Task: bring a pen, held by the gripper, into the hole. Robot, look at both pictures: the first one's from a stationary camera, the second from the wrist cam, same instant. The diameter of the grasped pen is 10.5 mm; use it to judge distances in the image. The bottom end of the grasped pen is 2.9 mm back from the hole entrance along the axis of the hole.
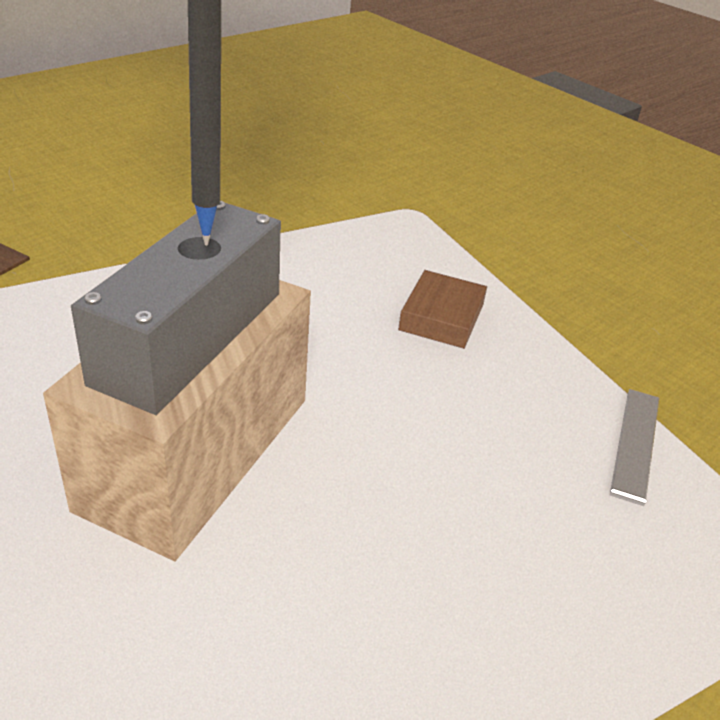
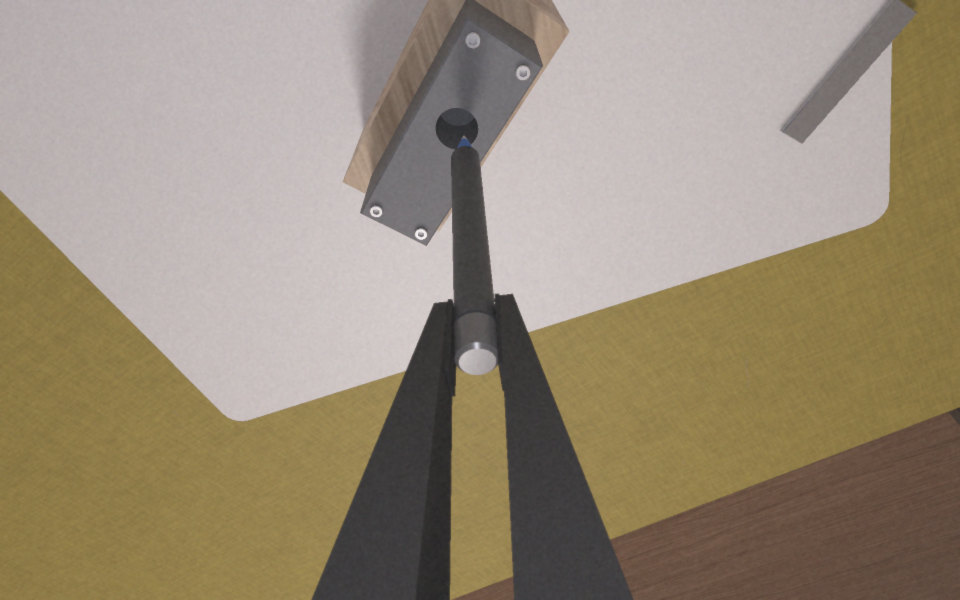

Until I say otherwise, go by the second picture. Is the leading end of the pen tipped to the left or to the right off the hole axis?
Left
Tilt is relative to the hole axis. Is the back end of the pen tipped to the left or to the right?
right
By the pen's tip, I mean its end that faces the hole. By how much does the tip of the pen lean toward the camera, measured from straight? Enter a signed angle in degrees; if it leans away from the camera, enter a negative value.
2°
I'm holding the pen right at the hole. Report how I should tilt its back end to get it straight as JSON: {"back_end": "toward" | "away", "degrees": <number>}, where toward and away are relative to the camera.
{"back_end": "toward", "degrees": 2}
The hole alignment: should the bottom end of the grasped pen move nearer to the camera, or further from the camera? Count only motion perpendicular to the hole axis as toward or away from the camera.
Nearer
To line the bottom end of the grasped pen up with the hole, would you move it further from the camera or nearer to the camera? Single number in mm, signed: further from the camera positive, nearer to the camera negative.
-1.9
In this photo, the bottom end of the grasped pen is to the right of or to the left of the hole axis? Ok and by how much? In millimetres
2.9 mm right
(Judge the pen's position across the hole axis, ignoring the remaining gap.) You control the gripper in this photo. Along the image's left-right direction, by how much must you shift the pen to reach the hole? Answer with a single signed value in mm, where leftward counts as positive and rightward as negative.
+2.9 mm
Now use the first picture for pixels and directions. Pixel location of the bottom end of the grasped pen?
(206, 244)
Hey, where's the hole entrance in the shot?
(199, 248)
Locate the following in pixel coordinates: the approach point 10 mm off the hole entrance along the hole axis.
(198, 225)
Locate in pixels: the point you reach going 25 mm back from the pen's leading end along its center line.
(205, 186)
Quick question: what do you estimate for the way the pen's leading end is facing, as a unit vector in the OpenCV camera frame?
[-0.12, 0.75, 0.65]
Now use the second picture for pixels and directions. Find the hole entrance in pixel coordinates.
(456, 129)
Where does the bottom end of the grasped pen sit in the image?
(464, 136)
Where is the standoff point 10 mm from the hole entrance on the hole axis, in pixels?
(456, 138)
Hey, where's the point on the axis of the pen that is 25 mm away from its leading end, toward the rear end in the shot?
(465, 166)
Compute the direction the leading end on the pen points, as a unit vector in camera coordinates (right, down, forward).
[-0.05, -0.63, 0.77]
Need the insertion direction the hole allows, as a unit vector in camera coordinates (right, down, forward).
[-0.01, -0.60, 0.80]
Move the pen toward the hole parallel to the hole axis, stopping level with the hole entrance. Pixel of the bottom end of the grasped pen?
(464, 134)
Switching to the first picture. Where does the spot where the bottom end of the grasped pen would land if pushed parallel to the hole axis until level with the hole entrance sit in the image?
(206, 250)
